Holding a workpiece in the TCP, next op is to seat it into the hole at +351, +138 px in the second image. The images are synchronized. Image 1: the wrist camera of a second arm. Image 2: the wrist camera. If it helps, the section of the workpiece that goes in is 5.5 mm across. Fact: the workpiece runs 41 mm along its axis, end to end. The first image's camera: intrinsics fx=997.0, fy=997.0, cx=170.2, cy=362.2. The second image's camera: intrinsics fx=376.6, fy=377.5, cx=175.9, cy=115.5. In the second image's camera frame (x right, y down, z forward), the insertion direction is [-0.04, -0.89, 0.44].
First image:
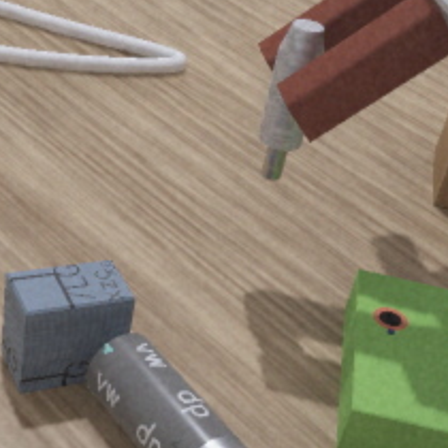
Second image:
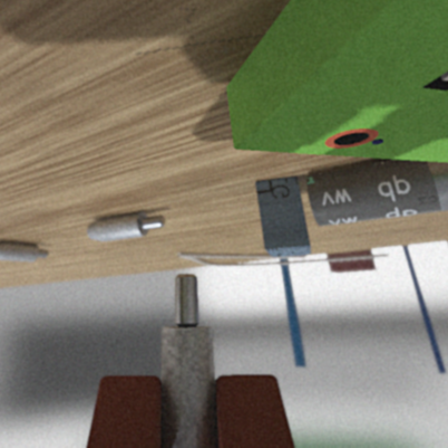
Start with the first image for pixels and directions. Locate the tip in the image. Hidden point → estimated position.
(270, 177)
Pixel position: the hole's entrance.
(390, 318)
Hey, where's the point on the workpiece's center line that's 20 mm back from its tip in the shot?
(287, 108)
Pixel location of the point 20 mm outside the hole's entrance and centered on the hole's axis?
(414, 256)
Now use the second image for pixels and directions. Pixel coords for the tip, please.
(186, 274)
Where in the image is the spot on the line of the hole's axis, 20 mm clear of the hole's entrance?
(381, 251)
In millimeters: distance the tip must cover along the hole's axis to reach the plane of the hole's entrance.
20.0 mm
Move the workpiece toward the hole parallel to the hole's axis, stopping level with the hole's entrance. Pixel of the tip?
(182, 191)
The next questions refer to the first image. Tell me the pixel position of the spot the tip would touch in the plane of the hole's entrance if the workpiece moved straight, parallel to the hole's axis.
(254, 239)
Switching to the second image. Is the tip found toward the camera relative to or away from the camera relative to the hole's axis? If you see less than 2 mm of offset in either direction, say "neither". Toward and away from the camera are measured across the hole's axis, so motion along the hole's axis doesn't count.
Away
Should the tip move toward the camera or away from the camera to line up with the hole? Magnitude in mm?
Toward, 23.9 mm
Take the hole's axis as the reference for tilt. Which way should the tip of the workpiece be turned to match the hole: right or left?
Left
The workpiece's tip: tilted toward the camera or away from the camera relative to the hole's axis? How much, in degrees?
Away, 0.9°
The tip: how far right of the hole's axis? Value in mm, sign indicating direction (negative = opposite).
-37.6
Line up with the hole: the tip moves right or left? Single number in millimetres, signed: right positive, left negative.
37.6
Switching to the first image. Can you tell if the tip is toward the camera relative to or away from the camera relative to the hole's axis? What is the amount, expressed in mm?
Away, 17.4 mm
